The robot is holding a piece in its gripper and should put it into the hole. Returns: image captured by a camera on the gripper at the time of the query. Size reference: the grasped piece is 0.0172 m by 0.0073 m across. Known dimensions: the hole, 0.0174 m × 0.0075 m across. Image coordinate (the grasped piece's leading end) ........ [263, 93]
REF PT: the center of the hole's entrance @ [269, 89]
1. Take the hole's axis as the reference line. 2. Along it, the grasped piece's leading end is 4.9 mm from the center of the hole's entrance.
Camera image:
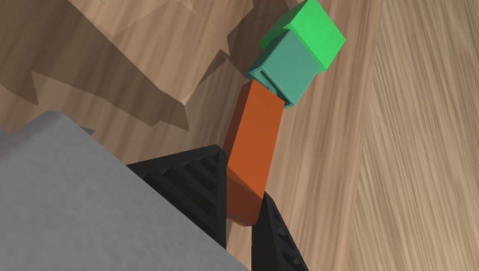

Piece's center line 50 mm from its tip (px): [231, 211]
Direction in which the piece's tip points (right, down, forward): [0.25, -0.84, 0.49]
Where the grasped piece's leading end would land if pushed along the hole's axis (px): [269, 86]
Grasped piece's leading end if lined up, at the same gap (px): [263, 97]
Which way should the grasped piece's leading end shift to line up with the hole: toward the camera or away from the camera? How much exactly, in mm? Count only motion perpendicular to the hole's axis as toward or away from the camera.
Away, 2.1 mm
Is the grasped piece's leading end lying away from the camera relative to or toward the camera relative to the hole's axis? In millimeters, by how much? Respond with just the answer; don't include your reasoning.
Toward, 2.1 mm
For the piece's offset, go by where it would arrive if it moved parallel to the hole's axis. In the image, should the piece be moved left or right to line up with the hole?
Right
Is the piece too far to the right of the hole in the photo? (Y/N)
N
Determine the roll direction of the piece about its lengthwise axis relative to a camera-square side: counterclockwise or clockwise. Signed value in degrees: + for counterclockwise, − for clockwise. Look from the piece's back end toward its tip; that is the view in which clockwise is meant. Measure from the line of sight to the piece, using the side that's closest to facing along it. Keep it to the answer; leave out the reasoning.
-32
